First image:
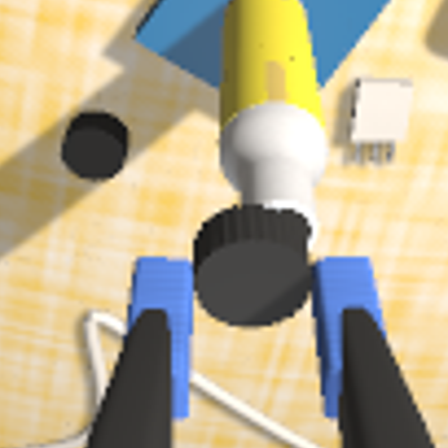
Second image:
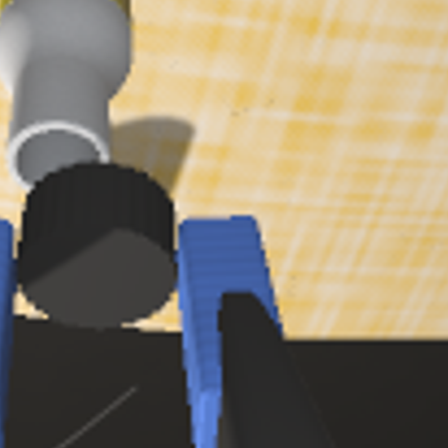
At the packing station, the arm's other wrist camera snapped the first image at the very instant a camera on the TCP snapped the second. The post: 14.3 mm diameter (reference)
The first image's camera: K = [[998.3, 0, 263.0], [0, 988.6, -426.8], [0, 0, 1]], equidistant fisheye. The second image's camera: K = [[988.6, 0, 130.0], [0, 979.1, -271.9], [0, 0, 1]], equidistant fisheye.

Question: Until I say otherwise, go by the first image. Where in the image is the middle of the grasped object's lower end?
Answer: x=249, y=248
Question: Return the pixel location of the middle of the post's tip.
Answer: x=278, y=232
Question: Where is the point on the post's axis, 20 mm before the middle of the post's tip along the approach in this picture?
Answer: x=283, y=296
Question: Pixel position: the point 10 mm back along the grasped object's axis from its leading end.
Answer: x=252, y=279
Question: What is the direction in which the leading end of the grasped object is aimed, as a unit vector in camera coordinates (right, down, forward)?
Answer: [-0.06, 0.09, 0.99]
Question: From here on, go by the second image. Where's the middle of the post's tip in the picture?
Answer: x=58, y=163
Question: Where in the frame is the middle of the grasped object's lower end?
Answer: x=99, y=215
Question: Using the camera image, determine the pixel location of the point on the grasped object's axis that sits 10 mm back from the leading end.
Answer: x=96, y=269
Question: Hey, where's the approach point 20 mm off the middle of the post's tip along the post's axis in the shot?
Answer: x=54, y=263
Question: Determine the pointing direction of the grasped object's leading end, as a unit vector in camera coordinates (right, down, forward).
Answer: [0.00, -0.26, 0.96]
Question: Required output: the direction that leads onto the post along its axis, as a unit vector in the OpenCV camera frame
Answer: [-0.04, -0.23, 0.97]
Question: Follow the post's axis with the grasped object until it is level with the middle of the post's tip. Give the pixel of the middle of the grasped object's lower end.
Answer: x=98, y=175
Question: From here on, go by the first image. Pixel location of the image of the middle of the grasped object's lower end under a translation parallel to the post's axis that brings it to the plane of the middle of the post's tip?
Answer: x=249, y=222
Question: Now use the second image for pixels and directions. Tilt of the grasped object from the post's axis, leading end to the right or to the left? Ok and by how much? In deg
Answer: Right, 2.3 degrees
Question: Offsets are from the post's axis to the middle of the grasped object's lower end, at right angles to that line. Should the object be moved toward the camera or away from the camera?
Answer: toward the camera
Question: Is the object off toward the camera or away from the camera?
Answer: away from the camera
